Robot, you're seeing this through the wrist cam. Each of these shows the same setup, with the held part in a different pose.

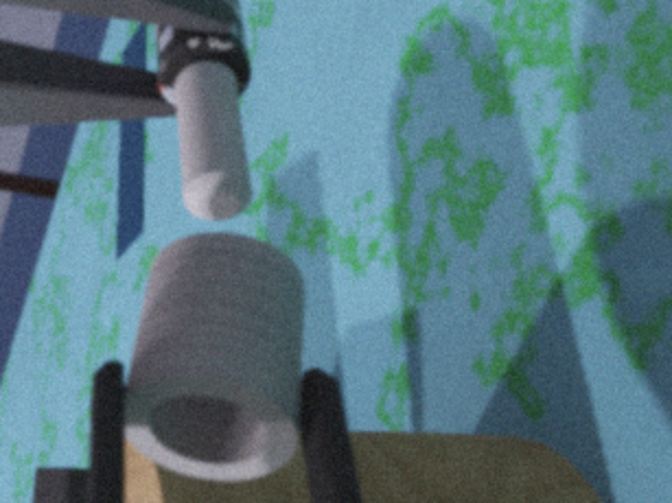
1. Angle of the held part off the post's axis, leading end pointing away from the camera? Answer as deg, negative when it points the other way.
+2

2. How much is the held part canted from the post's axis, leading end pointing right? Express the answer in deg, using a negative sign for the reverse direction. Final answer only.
+11

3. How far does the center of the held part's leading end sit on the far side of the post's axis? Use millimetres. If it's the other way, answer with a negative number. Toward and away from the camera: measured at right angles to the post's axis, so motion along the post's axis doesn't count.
+1
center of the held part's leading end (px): (226, 284)
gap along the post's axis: 13 mm

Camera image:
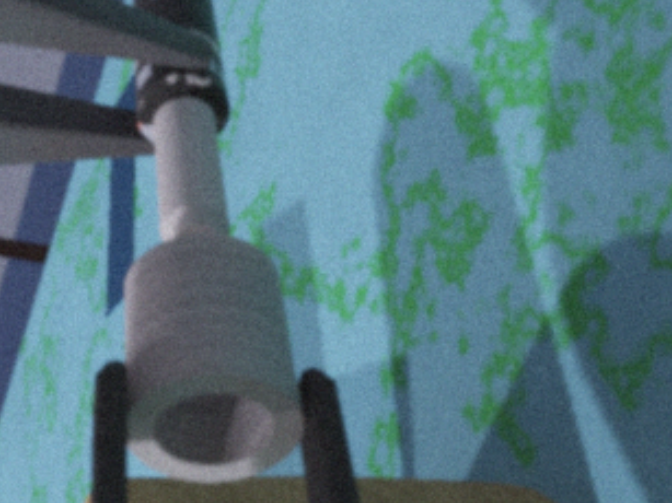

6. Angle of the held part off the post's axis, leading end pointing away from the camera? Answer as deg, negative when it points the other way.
0

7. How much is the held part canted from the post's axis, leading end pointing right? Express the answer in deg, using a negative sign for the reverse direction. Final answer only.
+1

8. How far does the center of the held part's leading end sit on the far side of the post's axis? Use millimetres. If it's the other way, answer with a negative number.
0
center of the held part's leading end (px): (202, 287)
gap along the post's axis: 9 mm

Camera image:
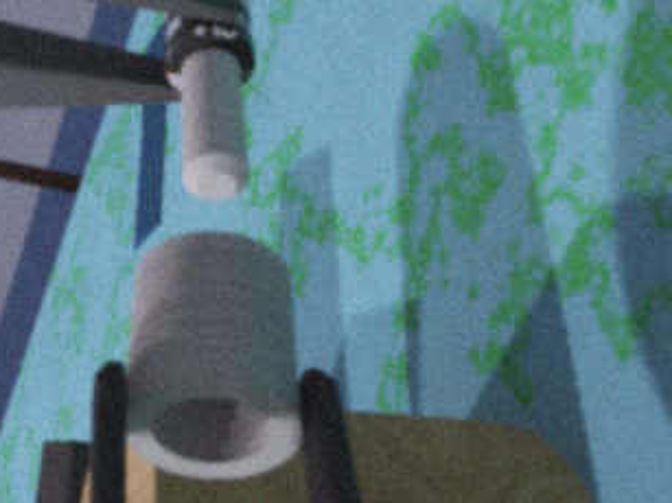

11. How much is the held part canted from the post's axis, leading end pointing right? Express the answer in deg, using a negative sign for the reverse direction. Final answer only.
+2

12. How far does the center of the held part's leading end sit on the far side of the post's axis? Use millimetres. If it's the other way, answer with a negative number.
-2
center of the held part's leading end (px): (212, 281)
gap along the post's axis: 19 mm

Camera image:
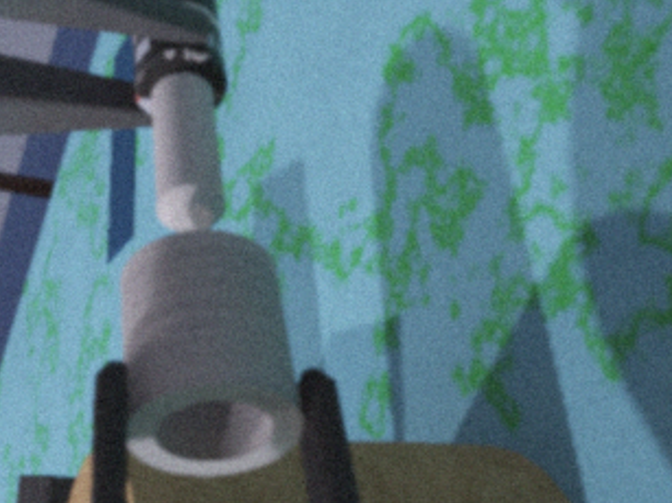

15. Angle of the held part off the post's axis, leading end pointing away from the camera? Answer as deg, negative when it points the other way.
-3

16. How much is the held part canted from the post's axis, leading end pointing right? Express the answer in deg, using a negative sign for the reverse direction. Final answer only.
-1

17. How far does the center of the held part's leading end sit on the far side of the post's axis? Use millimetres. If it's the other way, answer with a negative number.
-2
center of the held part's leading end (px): (198, 278)
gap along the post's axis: 12 mm

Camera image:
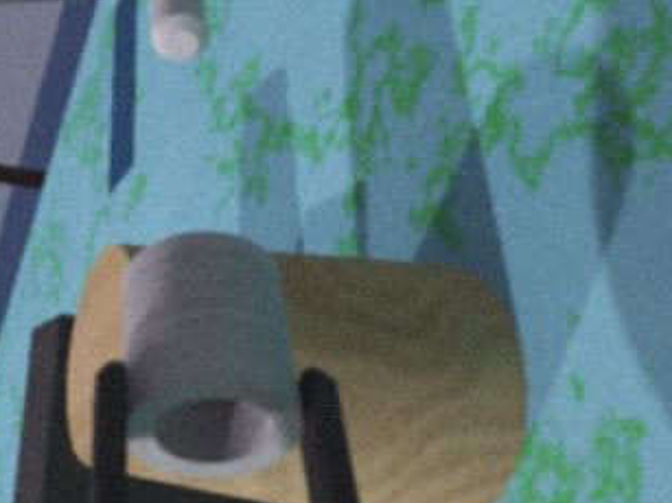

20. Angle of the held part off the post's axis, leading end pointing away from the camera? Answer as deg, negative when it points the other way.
0

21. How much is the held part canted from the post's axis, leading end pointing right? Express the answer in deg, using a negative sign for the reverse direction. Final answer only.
0

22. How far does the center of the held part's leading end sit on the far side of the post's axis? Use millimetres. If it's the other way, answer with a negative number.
0
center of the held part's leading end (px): (200, 282)
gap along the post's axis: 51 mm

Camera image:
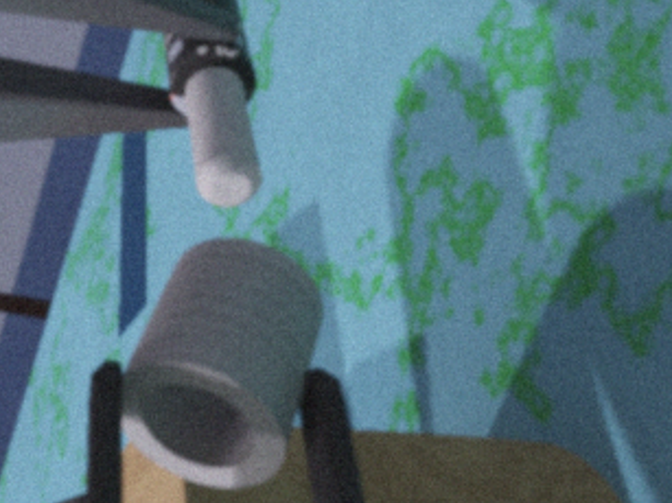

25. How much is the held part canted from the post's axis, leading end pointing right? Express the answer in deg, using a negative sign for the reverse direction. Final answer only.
+21

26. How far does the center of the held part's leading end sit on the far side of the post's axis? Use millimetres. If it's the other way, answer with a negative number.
+1
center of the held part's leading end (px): (246, 296)
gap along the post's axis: 21 mm

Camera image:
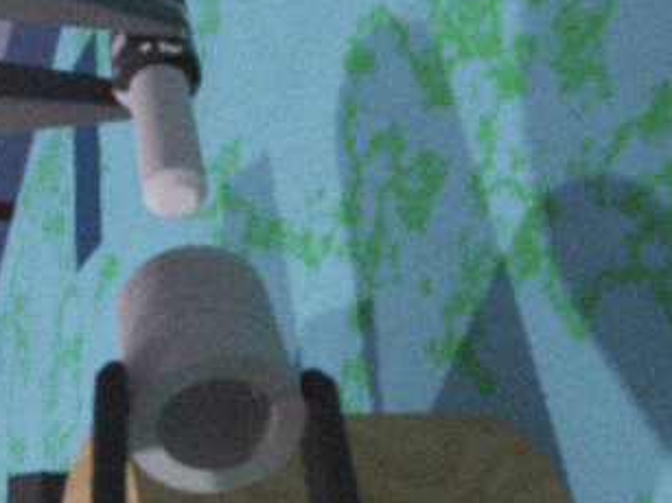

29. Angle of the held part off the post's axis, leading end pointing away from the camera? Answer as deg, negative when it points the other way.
+14

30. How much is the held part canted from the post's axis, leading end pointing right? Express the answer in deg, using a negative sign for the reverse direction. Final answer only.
-2

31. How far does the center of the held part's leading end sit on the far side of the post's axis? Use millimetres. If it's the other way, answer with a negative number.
+2
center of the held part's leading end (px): (191, 308)
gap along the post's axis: 18 mm

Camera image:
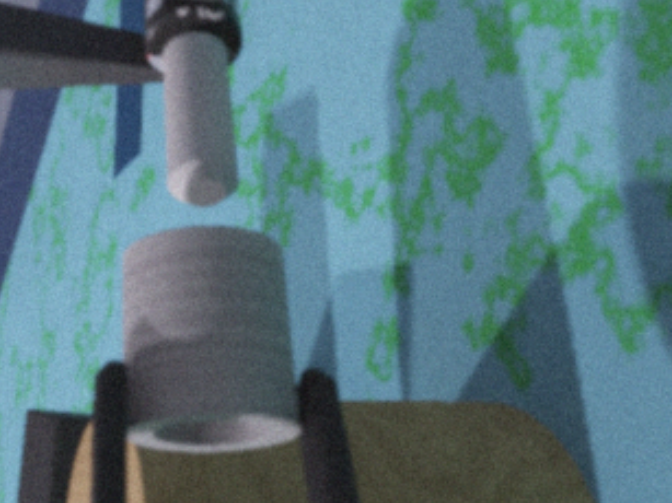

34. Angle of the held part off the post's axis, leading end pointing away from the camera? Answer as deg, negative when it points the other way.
-13

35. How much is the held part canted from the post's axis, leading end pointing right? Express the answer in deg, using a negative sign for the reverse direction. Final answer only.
+1

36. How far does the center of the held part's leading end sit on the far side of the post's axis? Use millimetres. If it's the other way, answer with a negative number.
-2
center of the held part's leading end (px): (202, 255)
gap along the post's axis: 11 mm
